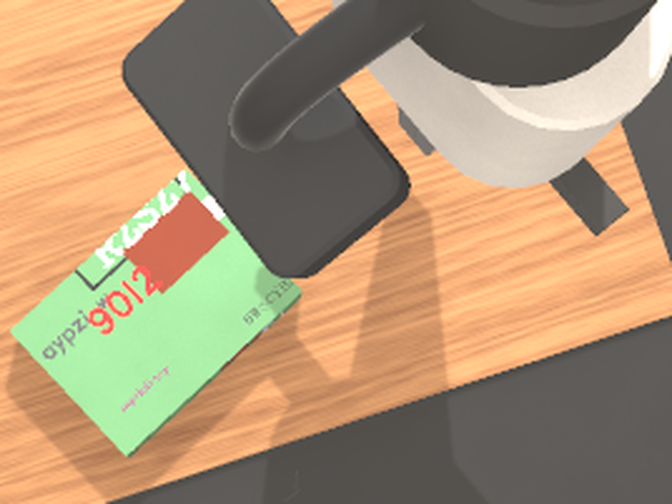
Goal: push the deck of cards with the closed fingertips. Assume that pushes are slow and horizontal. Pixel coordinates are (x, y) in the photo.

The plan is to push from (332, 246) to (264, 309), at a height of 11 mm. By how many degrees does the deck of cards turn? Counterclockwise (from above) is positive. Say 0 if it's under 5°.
-9
